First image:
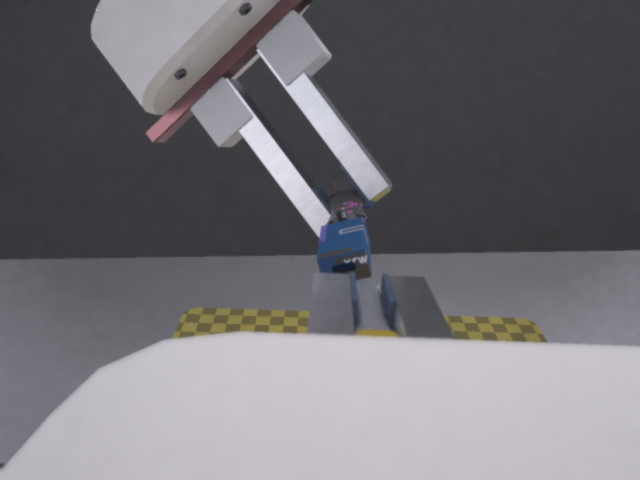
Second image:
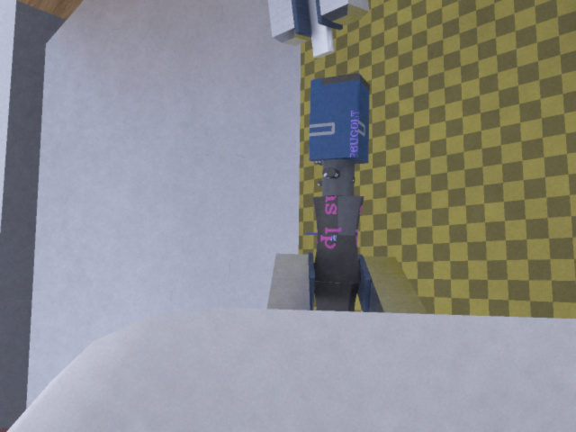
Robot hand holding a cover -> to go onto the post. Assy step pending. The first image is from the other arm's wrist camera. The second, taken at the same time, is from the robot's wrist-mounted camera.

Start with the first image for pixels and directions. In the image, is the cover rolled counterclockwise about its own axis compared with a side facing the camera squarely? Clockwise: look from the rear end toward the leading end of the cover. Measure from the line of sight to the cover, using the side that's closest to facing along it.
No
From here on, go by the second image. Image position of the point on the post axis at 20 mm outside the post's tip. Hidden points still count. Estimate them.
(331, 120)
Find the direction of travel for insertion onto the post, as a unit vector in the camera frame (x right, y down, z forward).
[-0.12, -0.99, -0.05]
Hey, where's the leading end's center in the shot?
(340, 82)
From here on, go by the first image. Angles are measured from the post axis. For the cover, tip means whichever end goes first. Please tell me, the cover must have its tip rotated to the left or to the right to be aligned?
To the right.
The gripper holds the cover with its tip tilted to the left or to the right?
The tip is tilted to the left.
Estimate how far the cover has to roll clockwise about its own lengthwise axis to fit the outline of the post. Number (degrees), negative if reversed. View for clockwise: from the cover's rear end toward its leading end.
-17
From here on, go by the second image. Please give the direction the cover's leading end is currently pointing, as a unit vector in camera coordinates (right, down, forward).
[0.03, -1.00, 0.06]
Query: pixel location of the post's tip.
(324, 54)
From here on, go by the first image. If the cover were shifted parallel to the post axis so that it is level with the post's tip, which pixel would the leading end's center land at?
(344, 278)
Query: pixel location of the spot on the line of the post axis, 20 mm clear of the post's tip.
(362, 263)
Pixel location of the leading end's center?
(344, 267)
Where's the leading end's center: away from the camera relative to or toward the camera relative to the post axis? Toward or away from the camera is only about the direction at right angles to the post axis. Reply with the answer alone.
Toward
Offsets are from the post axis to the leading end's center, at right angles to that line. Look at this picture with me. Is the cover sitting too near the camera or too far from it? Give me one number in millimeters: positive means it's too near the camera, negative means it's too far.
+2.5 mm
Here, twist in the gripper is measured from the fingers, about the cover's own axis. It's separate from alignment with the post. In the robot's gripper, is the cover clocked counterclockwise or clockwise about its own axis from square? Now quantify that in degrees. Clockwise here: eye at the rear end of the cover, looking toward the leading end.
Counterclockwise, 25°
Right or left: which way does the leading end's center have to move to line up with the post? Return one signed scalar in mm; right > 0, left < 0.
5.7
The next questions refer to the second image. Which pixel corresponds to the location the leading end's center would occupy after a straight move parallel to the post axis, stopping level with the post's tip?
(336, 47)
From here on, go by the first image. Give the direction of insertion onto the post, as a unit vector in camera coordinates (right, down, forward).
[-0.02, 0.26, -0.96]
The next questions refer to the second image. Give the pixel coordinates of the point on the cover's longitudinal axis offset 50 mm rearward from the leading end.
(336, 253)
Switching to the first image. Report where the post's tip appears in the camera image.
(365, 285)
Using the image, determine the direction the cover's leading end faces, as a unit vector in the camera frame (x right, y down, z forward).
[-0.06, 0.43, -0.90]
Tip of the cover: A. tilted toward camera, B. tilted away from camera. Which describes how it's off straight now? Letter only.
B
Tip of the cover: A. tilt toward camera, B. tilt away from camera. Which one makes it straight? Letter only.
A
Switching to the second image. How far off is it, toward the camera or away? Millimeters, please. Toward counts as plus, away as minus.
+4.9 mm
